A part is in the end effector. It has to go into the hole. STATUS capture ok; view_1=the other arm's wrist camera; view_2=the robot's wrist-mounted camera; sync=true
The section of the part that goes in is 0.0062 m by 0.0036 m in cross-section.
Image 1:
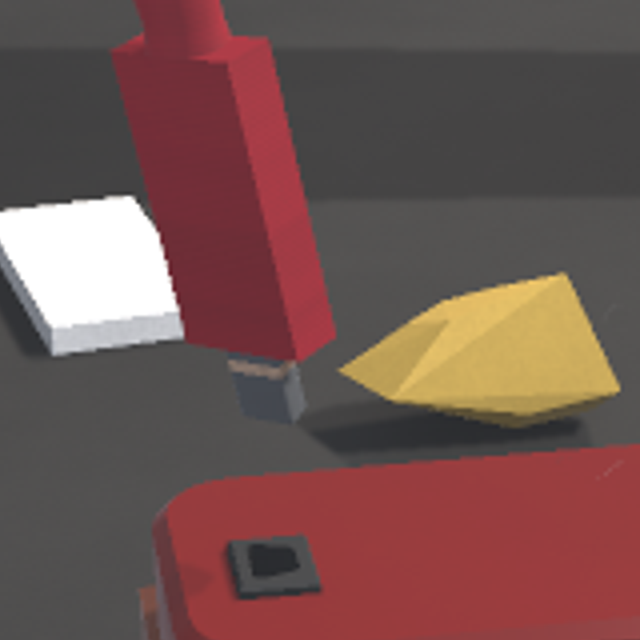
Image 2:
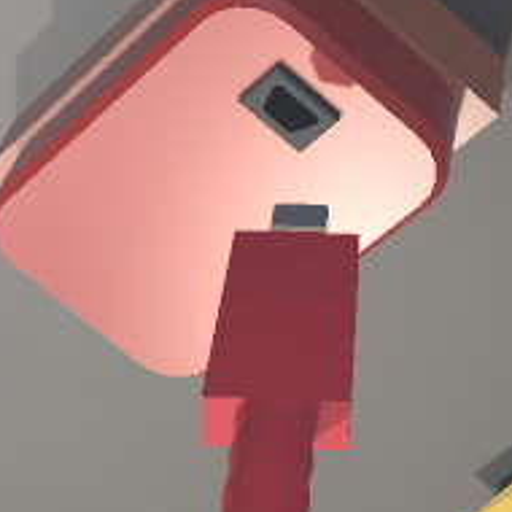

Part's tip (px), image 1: [278, 412]
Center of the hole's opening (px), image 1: [273, 560]
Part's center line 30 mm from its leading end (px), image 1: [199, 90]
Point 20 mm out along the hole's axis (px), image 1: [262, 351]
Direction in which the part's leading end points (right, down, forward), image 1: [0.16, 0.80, 0.57]
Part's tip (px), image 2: [301, 217]
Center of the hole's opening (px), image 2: [288, 111]
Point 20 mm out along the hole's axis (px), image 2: [250, 222]
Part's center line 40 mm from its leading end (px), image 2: [269, 472]
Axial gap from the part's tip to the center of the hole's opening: 11 mm
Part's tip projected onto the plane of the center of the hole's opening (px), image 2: [319, 156]
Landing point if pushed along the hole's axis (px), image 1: [284, 525]

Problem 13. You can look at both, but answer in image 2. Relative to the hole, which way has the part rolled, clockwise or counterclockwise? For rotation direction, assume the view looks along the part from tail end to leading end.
Counterclockwise

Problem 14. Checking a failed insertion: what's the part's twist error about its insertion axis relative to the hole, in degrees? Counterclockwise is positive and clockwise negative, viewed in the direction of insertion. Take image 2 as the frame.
42°

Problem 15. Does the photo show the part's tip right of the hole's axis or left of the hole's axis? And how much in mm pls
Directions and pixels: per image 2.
Right, 5 mm

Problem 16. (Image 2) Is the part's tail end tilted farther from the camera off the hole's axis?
No

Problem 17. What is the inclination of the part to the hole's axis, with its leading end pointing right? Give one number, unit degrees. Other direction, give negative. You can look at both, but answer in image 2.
-5

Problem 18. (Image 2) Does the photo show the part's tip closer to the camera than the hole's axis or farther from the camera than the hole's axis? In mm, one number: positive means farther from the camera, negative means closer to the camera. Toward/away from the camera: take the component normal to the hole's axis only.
+5

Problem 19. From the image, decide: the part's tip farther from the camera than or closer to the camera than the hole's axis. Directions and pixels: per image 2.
Farther
